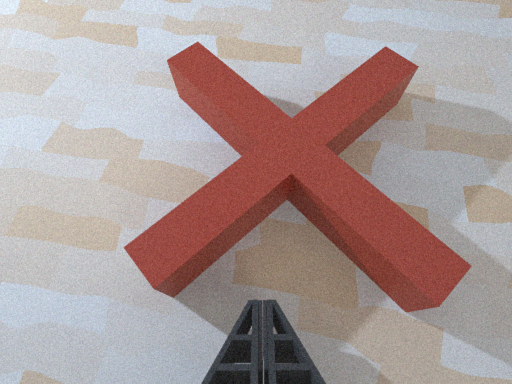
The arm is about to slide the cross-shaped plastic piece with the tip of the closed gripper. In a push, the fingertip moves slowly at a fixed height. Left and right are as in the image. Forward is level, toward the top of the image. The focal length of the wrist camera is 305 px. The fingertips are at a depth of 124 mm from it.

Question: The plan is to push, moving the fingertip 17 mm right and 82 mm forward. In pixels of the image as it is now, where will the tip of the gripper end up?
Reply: (293, 142)

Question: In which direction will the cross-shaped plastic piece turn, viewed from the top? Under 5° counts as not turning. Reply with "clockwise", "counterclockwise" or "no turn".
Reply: no turn

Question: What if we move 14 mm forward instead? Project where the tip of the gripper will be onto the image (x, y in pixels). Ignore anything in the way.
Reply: (262, 275)

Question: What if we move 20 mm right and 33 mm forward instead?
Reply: (306, 232)

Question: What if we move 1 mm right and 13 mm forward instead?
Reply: (263, 276)

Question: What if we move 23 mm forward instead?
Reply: (261, 253)

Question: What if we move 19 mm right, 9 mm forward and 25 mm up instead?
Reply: (316, 276)

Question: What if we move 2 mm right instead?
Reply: (267, 309)
